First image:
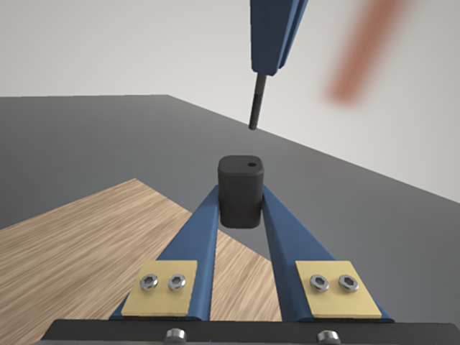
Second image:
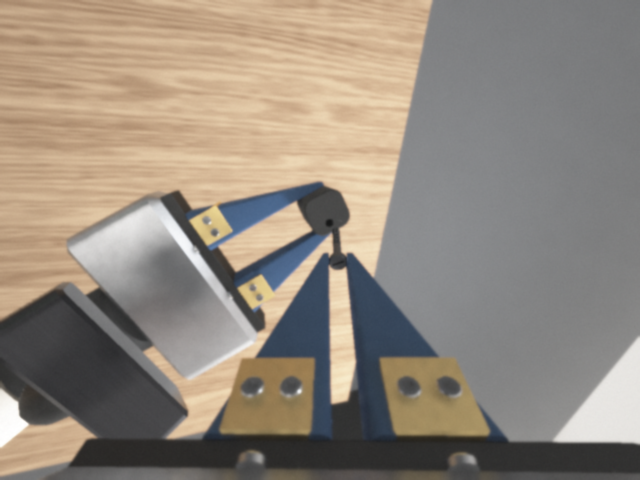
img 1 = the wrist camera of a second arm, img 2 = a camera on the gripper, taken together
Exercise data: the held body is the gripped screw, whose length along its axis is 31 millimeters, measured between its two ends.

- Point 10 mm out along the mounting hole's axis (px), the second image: (333, 226)
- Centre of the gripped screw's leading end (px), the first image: (252, 128)
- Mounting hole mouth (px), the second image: (329, 223)
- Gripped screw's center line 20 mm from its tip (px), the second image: (337, 250)
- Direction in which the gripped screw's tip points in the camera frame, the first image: [-0.08, 0.70, 0.71]
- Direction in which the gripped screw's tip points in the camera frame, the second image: [0.03, -0.49, 0.87]
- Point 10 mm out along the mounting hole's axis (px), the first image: (252, 146)
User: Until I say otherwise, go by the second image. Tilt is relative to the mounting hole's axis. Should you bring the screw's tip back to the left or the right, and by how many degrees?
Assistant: The left, 12°
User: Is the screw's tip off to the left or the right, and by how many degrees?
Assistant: The right, 12°
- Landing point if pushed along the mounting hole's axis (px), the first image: (251, 165)
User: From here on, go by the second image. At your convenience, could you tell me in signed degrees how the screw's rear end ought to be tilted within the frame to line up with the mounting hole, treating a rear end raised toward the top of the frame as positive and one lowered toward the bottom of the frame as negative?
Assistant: +13°
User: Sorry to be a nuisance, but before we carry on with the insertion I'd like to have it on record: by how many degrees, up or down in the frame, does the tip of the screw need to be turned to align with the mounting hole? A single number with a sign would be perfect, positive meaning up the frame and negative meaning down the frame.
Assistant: -13°
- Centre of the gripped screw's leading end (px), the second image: (335, 230)
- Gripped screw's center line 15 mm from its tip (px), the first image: (258, 96)
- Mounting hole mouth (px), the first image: (251, 164)
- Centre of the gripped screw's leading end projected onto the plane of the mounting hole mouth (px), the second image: (327, 223)
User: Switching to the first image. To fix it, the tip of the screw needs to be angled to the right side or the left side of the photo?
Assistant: It needs to be angled to the right side.
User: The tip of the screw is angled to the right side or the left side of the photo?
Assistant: It is angled to the left side.
